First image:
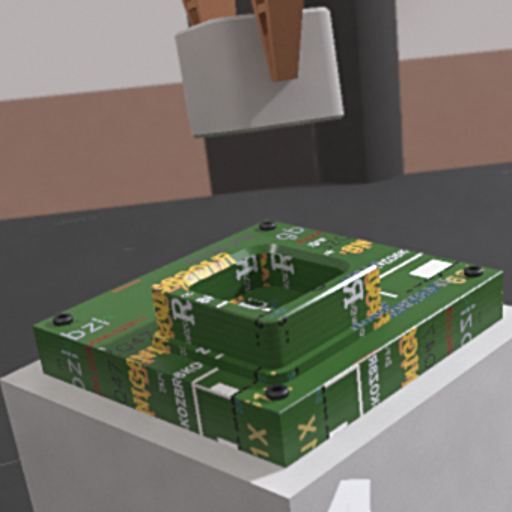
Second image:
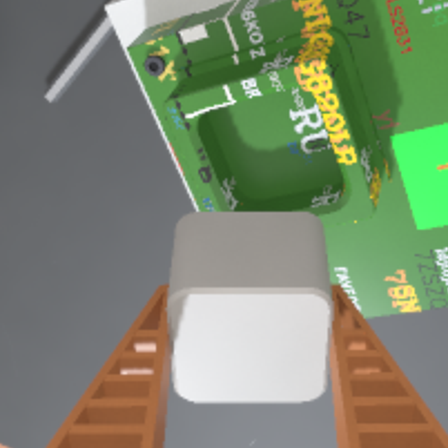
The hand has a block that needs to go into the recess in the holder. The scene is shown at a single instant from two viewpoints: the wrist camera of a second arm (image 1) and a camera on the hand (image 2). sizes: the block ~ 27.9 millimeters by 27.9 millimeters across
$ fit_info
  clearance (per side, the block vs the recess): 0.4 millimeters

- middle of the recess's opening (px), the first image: [265, 274]
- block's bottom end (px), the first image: [267, 128]
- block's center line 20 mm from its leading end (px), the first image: [252, 34]
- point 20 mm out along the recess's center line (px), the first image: [255, 190]
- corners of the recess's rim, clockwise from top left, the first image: [177, 283], [262, 243], [352, 265], [269, 309]
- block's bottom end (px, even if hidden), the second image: [249, 267]
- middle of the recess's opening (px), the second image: [269, 160]
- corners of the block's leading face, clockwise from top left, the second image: [178, 212], [321, 212], [314, 317], [185, 317]
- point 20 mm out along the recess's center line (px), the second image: [248, 207]
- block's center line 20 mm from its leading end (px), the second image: [250, 339]
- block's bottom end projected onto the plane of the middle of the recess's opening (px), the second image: [282, 185]
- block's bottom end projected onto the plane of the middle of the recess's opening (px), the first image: [281, 264]
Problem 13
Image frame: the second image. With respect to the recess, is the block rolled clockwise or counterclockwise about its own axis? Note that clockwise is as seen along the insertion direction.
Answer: clockwise
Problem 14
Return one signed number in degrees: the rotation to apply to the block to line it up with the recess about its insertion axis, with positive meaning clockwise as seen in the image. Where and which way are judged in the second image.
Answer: -21.0
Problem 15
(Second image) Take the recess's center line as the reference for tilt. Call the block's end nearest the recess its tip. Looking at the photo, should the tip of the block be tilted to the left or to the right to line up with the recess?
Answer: To the right.
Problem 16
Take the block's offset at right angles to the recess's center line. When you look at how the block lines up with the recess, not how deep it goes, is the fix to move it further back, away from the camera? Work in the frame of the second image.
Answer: No
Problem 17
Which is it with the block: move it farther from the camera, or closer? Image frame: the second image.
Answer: Move it closer to the camera, 5 mm.
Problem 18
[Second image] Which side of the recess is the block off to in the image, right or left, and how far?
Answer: Right, 5 mm
